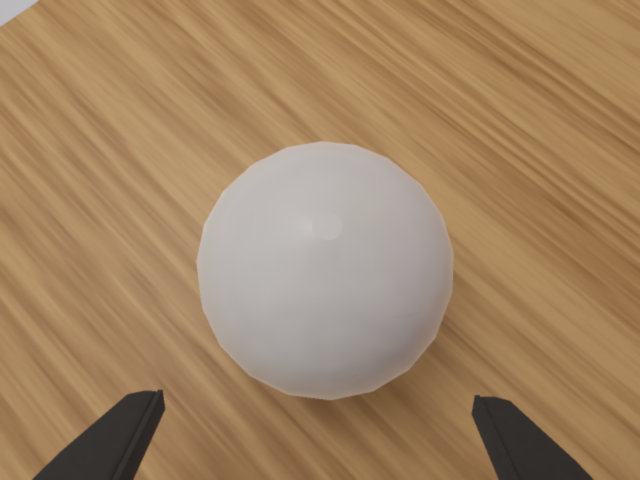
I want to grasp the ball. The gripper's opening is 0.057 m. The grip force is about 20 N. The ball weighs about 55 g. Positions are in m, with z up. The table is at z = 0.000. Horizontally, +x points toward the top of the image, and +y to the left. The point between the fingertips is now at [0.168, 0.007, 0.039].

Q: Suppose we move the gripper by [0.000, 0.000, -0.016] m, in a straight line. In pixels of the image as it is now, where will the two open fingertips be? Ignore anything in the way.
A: [187, 397] and [449, 401]

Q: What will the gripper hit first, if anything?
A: Nothing

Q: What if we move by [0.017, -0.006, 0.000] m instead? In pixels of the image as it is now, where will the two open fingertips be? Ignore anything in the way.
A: [202, 307] and [492, 312]

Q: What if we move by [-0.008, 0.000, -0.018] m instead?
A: [187, 434] and [449, 439]
